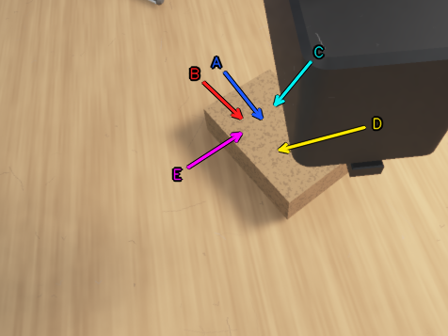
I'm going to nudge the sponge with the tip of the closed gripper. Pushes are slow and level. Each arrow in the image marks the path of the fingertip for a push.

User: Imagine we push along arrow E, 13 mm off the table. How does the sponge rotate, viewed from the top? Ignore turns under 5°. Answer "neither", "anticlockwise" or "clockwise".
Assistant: clockwise
